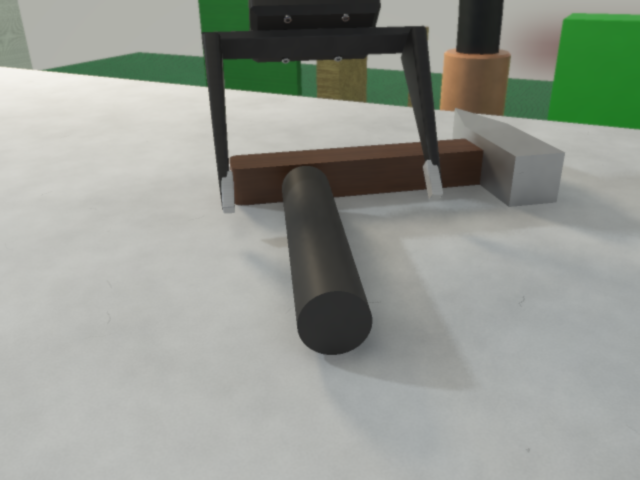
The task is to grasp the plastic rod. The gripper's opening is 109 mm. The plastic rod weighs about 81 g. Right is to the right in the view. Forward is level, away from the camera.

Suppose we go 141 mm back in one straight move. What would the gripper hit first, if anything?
Nothing
